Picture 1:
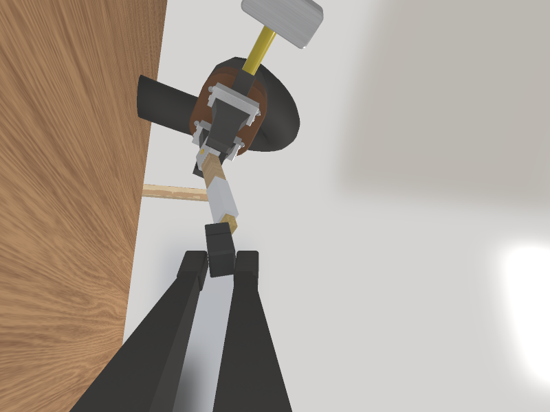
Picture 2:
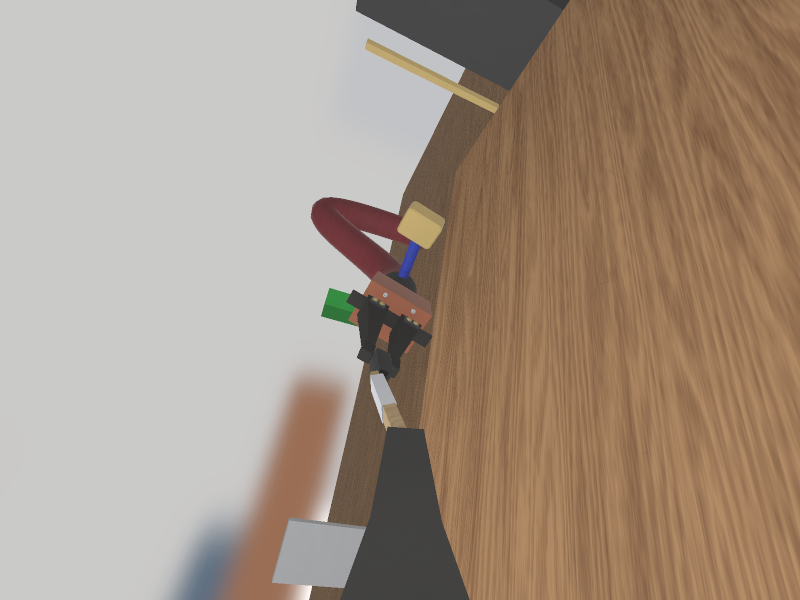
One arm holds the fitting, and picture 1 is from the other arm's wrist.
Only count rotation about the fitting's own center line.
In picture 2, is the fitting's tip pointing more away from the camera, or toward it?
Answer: away

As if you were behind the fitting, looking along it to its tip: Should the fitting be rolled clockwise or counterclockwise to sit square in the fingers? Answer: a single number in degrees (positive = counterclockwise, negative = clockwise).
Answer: -6
